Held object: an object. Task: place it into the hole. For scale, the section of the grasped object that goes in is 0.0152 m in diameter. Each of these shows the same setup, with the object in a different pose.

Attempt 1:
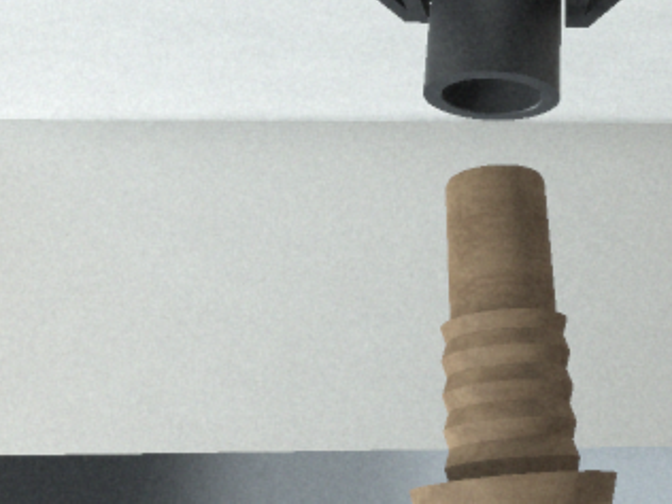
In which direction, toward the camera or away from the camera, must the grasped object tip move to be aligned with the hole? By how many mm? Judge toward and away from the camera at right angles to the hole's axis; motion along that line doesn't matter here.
toward, 3.4 mm

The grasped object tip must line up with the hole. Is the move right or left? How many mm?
left, 1.0 mm
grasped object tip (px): (495, 181)

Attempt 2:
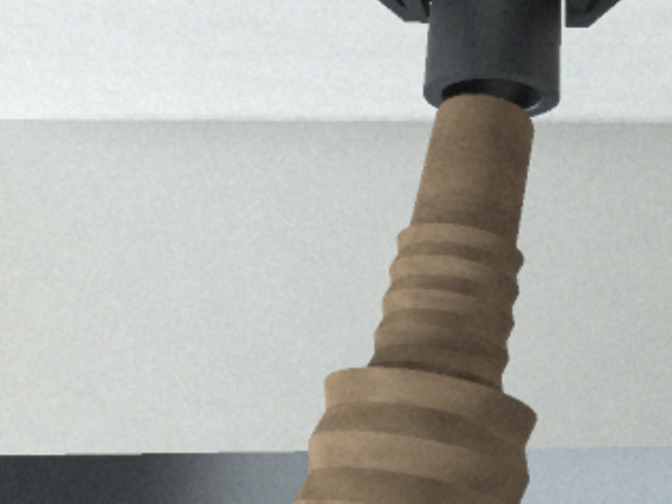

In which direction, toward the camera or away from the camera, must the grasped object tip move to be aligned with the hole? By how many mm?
away, 1.5 mm

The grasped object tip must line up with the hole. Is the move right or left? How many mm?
right, 0.8 mm
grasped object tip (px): (485, 119)

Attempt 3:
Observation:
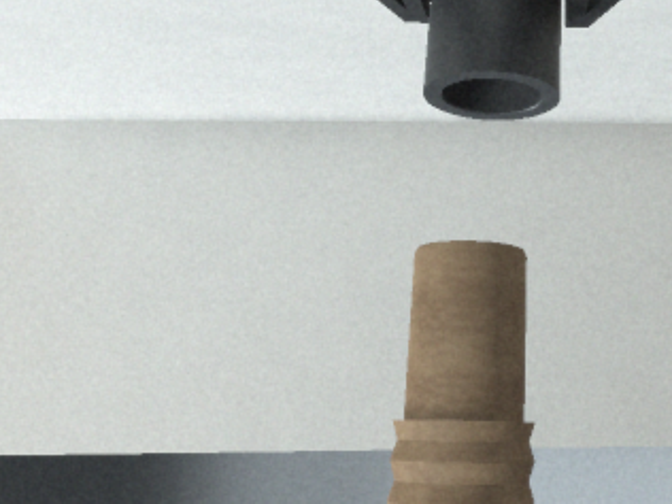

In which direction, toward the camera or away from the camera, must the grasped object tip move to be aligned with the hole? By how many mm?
away, 8.2 mm

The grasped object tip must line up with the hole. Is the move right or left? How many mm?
right, 2.0 mm
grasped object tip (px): (471, 250)

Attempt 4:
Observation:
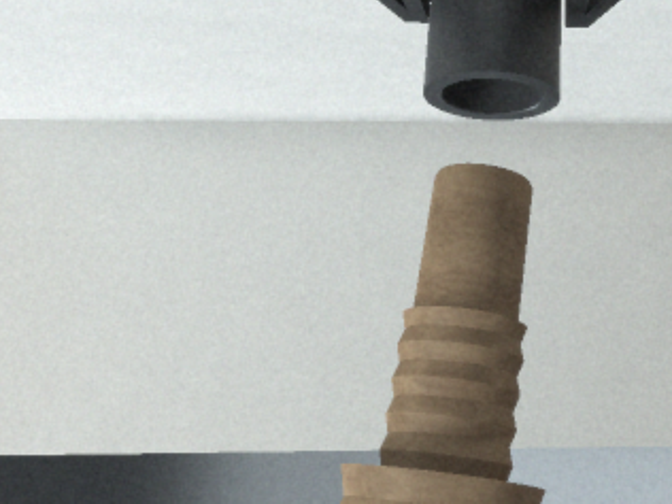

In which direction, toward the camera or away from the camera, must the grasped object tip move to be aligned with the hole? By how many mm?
toward, 4.4 mm

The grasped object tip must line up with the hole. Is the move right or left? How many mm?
right, 0.6 mm
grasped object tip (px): (484, 180)

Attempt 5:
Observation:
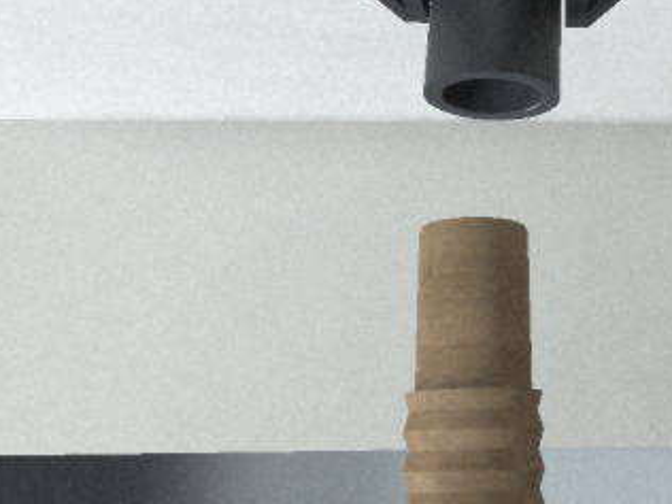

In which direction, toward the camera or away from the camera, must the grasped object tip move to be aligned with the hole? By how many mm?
away, 6.0 mm

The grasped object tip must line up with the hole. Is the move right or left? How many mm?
right, 1.8 mm
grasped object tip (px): (473, 228)

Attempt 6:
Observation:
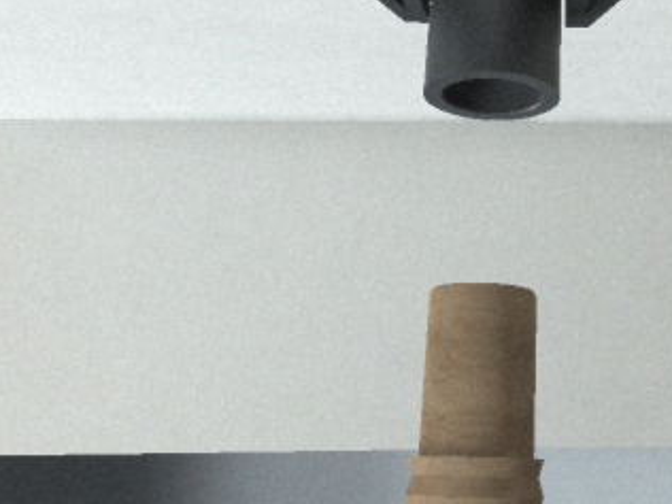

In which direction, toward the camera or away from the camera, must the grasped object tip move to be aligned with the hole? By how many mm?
0.0 mm

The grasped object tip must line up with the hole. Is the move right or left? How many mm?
0.0 mm
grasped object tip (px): (483, 291)

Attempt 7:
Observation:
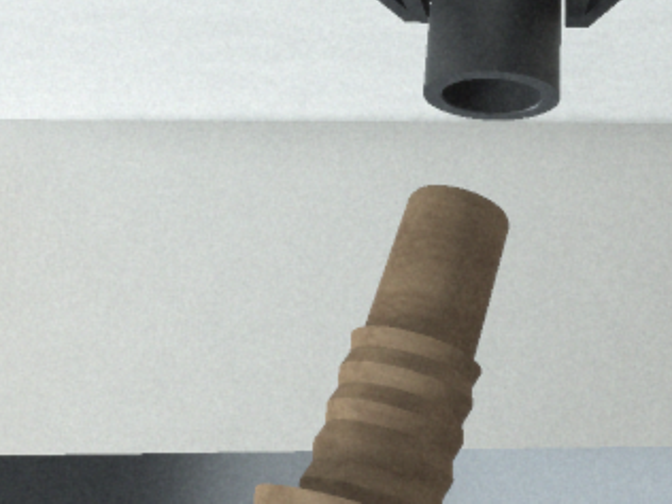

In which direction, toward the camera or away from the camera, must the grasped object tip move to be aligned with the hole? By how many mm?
away, 1.5 mm

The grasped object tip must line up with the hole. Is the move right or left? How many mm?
right, 3.9 mm
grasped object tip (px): (459, 210)

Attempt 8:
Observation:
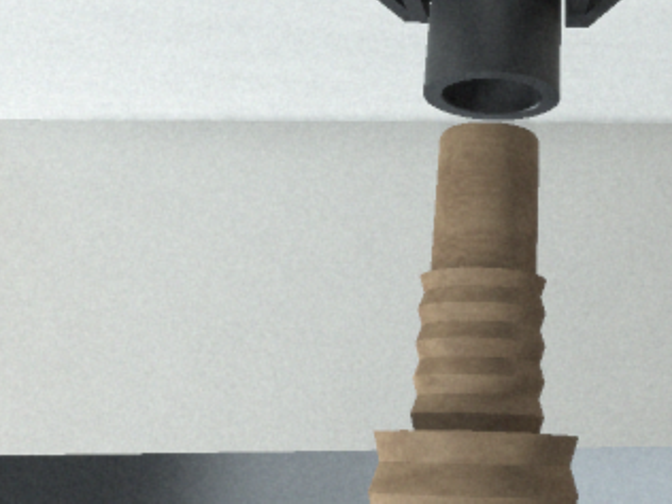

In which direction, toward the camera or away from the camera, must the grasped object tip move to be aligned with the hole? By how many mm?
away, 0.1 mm

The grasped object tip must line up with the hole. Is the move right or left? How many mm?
right, 0.1 mm
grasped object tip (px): (489, 137)
